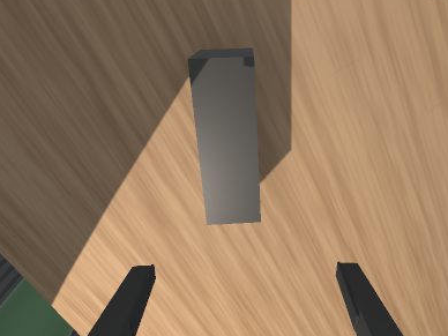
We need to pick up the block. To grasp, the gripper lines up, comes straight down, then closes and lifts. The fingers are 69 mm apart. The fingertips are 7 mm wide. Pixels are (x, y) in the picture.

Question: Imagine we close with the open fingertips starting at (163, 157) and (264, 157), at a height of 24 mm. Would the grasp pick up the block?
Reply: Yes.
